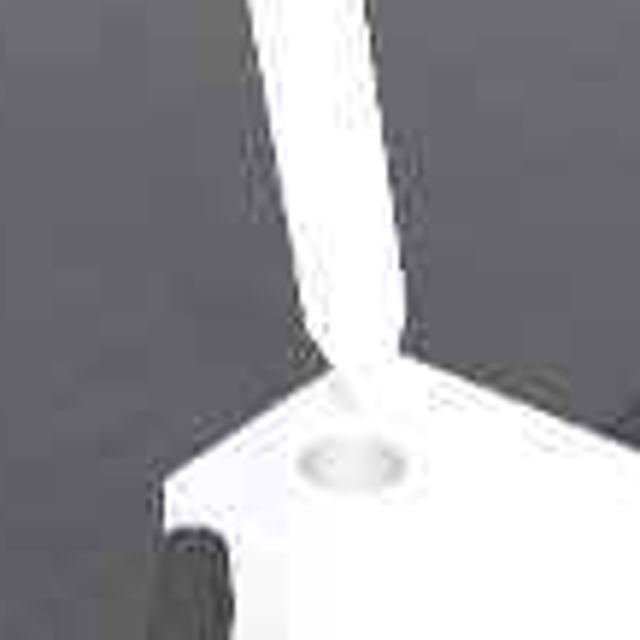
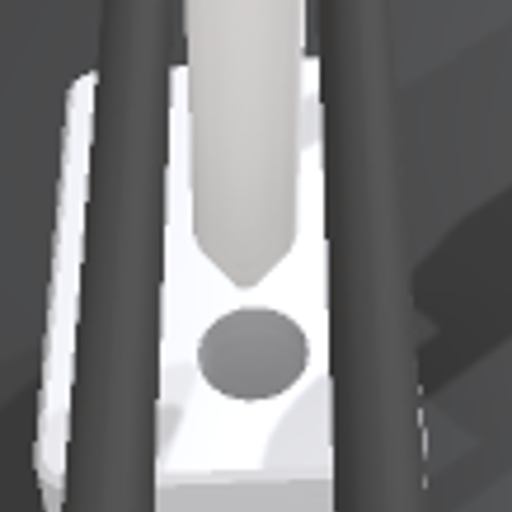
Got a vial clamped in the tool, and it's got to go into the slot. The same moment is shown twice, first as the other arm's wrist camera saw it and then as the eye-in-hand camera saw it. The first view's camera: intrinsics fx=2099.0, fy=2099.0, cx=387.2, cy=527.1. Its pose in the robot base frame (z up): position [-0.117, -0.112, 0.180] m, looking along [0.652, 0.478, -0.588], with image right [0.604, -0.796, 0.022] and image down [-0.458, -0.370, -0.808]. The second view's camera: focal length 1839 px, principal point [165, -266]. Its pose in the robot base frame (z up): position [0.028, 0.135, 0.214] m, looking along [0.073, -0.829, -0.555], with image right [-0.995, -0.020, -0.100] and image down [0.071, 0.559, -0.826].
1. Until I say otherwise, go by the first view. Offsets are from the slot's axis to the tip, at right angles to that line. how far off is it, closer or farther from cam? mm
closer, 1 mm
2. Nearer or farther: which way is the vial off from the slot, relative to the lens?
Nearer
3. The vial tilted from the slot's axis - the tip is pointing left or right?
Right
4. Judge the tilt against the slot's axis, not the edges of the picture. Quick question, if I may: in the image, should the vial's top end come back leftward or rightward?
It should come back 9° rightward.
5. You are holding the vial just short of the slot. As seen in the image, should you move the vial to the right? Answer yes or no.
No
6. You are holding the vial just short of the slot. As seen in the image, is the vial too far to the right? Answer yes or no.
Yes
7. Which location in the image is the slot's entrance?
[352, 463]
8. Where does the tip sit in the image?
[368, 395]
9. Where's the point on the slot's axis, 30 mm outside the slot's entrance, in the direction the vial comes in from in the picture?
[355, 224]
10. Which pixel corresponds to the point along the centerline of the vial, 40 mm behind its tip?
[313, 50]
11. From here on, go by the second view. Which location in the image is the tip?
[244, 278]
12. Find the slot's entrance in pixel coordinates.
[253, 352]
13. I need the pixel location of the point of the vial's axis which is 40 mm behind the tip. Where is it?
[245, 39]
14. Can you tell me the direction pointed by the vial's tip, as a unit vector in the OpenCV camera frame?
[0.03, 0.75, 0.66]
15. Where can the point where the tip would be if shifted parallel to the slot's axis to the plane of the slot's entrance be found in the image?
[251, 337]
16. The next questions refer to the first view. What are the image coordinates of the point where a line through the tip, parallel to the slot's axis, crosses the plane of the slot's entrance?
[367, 469]
